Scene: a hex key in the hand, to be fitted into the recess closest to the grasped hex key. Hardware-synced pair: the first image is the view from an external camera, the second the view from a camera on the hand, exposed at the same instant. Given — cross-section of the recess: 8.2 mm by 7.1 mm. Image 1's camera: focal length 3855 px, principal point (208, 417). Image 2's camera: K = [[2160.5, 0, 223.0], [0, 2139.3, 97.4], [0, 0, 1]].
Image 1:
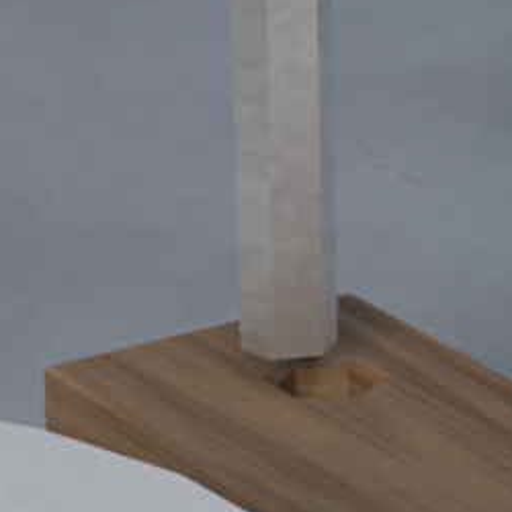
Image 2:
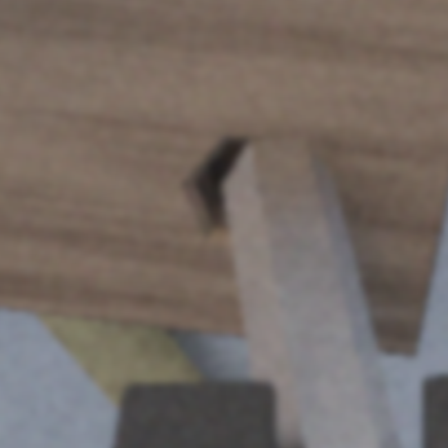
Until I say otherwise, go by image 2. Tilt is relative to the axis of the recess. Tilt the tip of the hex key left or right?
Right

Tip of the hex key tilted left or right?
Left

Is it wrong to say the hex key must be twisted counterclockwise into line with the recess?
Yes

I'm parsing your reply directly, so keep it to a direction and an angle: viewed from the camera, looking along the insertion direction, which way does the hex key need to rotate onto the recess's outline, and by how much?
clockwise 10°

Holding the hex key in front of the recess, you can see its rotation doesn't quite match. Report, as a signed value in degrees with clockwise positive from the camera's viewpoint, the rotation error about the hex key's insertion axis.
-10 degrees

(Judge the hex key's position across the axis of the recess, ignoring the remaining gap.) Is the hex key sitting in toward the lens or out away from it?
in

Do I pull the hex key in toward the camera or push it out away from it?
Push it out away from the camera, 2 mm.

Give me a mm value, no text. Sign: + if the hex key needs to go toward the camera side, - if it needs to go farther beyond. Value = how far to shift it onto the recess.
-2

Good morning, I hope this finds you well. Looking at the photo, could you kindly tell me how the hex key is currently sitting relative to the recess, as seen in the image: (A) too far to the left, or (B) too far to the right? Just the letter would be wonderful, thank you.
B
